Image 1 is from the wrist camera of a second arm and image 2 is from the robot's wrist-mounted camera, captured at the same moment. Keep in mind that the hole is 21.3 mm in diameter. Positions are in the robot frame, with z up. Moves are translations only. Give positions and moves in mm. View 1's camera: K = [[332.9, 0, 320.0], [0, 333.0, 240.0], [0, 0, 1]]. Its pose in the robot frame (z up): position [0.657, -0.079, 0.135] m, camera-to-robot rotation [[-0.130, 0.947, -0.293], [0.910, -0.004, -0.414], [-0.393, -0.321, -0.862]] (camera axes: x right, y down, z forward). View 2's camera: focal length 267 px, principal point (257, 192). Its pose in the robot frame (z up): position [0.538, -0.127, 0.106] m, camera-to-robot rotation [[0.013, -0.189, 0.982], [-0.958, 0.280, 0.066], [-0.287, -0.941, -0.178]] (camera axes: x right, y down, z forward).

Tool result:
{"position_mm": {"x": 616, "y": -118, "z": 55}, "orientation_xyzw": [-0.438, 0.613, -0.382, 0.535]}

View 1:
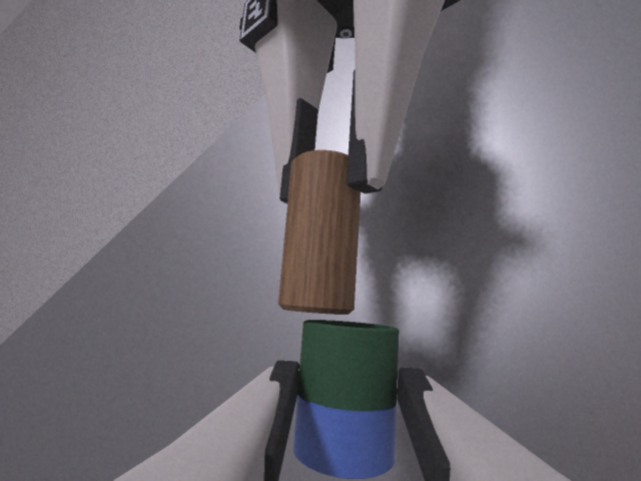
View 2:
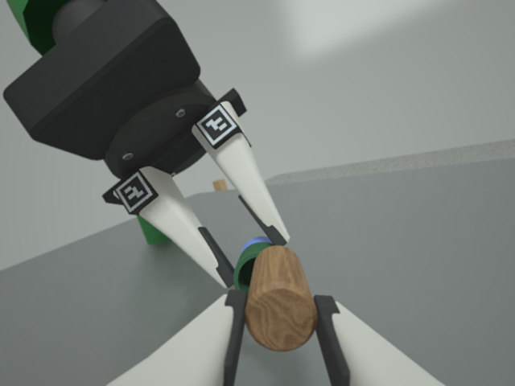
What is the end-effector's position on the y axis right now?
-118 mm

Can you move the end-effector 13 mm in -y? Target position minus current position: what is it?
{"x": 0, "y": -13, "z": 0}
